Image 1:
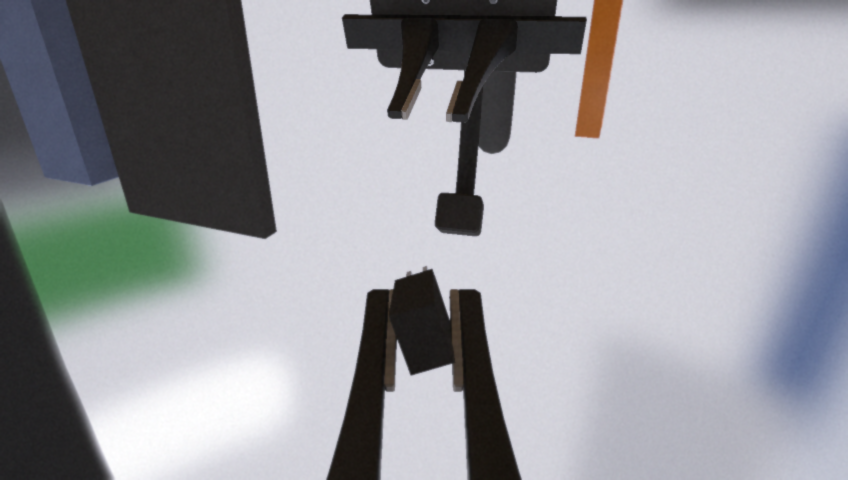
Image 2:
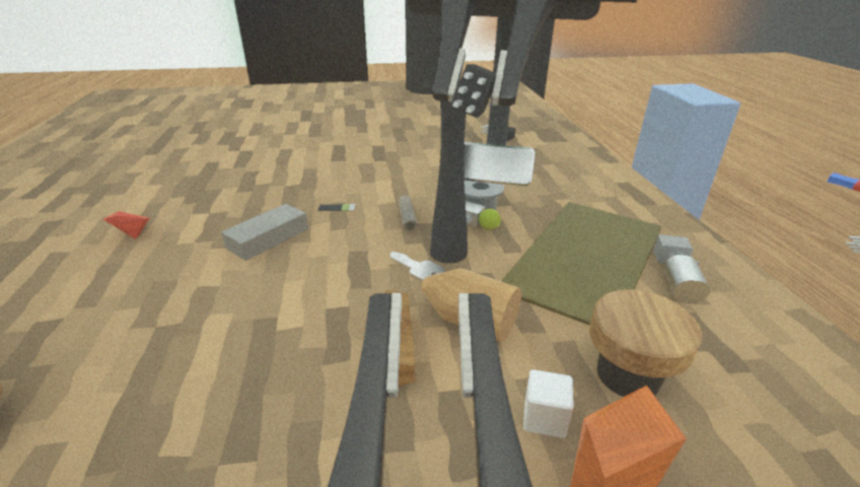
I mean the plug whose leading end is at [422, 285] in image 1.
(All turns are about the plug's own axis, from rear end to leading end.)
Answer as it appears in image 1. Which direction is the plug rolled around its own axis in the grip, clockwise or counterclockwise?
counterclockwise
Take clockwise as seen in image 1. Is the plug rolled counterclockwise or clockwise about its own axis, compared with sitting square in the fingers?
counterclockwise
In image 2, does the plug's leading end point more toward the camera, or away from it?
toward
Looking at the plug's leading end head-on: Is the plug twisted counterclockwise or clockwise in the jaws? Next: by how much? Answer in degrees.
clockwise, 18 degrees
